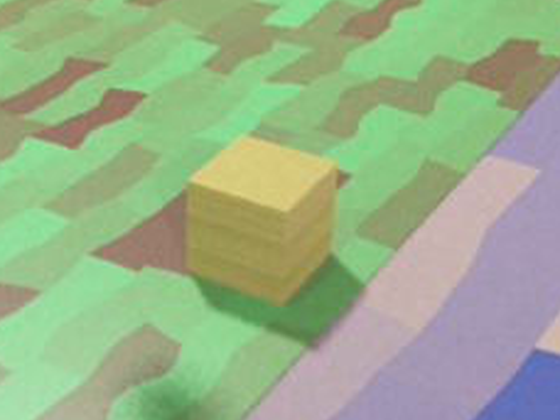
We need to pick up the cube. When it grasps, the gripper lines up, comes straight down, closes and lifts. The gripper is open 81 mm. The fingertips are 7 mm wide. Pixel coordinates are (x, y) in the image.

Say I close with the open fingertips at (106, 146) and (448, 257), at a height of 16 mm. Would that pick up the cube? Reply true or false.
true
